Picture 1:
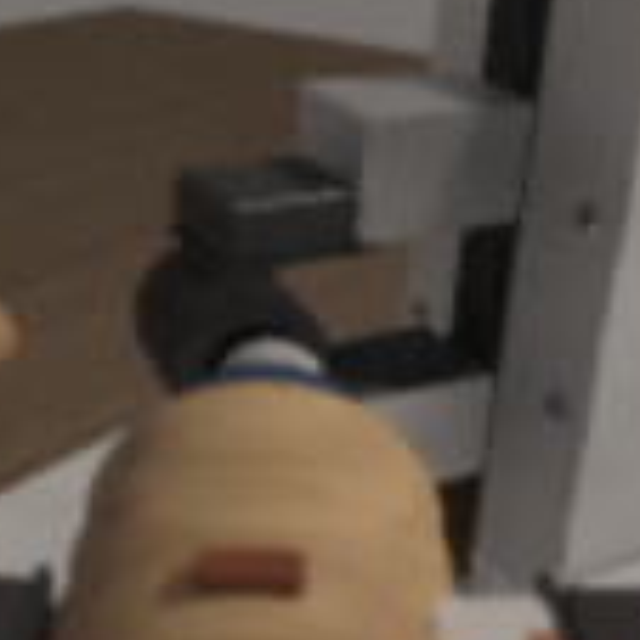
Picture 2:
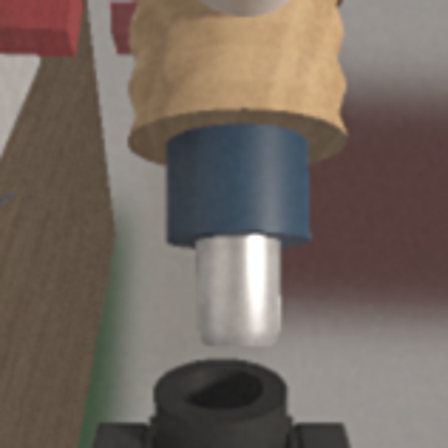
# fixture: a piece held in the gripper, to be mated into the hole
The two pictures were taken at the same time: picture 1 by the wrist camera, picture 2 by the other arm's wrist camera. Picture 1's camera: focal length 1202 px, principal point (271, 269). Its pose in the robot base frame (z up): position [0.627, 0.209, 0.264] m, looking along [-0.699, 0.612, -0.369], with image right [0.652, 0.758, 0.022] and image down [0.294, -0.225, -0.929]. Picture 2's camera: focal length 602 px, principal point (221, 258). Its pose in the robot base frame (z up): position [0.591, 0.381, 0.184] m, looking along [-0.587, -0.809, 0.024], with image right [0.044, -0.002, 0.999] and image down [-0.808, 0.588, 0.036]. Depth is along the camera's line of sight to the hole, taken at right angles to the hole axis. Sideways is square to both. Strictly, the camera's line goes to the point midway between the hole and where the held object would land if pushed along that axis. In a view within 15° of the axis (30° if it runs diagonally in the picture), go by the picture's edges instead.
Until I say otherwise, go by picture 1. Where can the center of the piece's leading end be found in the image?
(270, 379)

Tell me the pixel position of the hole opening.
(253, 372)

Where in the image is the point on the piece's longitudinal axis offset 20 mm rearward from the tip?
(266, 460)

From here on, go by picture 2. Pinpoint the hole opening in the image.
(220, 387)

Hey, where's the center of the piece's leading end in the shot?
(238, 345)

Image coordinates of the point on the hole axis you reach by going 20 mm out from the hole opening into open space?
(219, 279)

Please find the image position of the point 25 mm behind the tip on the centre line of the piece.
(237, 203)

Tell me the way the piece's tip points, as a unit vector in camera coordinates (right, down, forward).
[0.01, 0.99, -0.11]

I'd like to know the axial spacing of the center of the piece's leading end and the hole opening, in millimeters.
7.9 mm

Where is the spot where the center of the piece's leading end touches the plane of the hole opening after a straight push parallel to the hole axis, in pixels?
(238, 386)

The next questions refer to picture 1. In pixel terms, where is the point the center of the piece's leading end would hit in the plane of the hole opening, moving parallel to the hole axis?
(251, 353)

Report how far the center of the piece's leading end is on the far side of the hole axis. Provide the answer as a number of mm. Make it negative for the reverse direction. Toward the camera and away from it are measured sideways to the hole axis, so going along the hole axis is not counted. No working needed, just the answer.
-2.9

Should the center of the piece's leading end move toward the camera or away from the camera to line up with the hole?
away

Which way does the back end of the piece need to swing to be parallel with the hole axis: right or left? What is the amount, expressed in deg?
right, 18 deg

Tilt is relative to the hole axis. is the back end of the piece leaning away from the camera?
no

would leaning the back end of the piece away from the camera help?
yes
